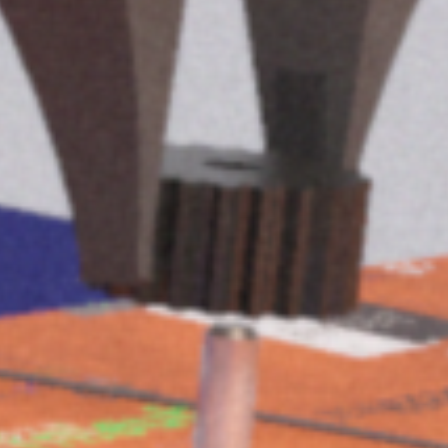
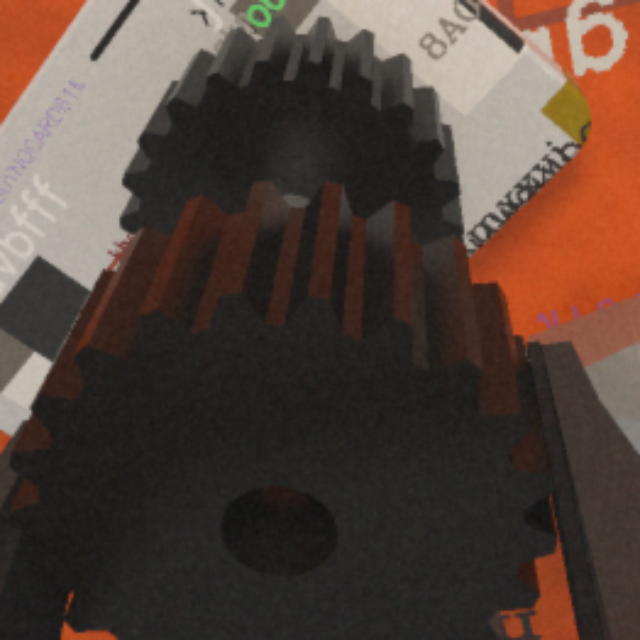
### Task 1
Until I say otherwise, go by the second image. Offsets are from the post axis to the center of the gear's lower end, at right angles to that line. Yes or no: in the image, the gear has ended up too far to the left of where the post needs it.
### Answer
No
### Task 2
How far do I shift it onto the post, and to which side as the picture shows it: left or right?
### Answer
4.1 mm to the left
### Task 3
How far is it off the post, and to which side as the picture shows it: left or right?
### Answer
4.1 mm to the right
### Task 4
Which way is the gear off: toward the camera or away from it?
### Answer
Toward the camera, 0.8 mm.
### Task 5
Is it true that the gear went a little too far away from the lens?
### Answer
No
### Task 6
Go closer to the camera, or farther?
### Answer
Farther.
